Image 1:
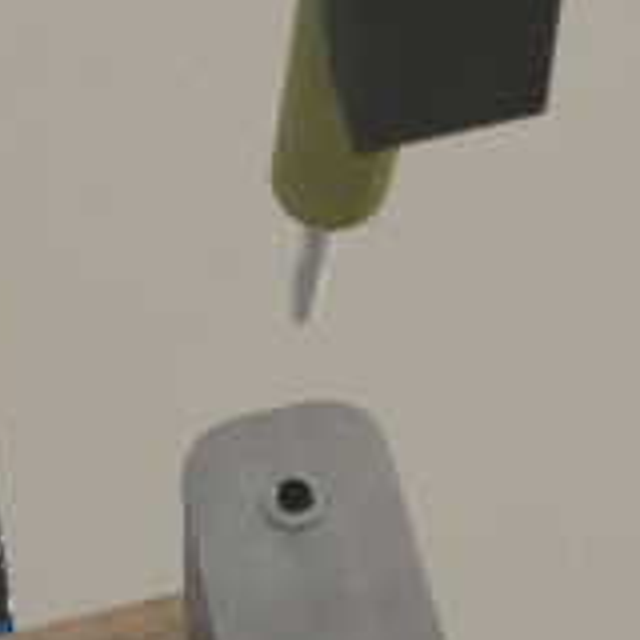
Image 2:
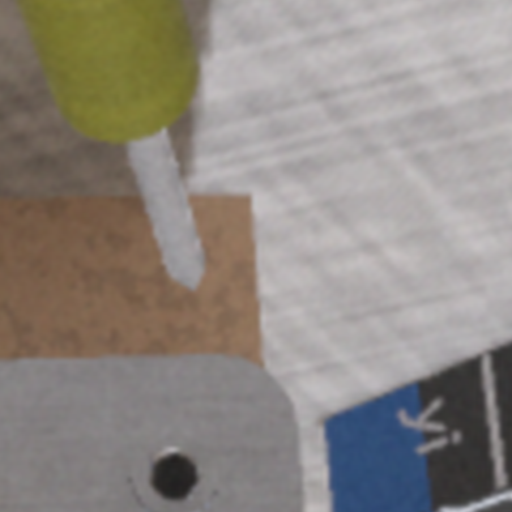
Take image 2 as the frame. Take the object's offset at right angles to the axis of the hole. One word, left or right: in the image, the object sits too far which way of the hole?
left

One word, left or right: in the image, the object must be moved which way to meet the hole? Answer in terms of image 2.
right

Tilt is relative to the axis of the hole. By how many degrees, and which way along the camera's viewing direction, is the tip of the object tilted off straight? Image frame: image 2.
2.1° away from the camera

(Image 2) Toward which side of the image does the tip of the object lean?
Right

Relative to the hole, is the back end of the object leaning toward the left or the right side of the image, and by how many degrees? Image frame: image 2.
Toward the left side, 10.8 degrees

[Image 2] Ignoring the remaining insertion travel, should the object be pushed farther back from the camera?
No.

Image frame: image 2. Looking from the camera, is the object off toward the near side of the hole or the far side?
Far side

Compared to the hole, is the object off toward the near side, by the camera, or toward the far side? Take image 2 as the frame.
Toward the far side, 1.0 mm.
